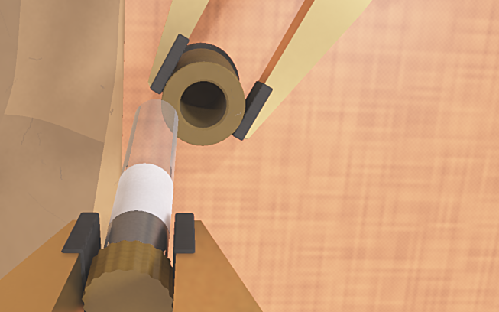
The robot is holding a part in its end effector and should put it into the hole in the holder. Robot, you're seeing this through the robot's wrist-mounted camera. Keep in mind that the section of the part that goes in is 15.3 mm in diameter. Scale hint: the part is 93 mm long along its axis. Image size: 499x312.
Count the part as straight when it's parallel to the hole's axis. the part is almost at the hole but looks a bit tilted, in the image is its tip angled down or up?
its tip is angled up.
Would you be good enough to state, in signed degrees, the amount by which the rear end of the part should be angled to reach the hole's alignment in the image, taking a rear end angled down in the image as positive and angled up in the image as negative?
-11°
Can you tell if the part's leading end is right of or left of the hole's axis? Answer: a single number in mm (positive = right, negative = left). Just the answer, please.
-17
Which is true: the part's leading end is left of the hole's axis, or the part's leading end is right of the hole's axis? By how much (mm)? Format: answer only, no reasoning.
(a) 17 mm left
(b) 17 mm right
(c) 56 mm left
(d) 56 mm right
a
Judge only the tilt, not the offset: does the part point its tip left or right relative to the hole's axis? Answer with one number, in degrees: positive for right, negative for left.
1
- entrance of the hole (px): [203, 105]
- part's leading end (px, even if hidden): [156, 118]
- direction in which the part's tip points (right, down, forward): [0.04, -0.56, 0.82]
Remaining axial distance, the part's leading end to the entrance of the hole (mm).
Can't tell exactly when looking along the axis: roughly 15 to 37 mm. A side view would help.
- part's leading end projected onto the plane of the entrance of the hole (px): [159, 107]
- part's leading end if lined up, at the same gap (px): [204, 116]
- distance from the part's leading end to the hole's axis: 17 mm
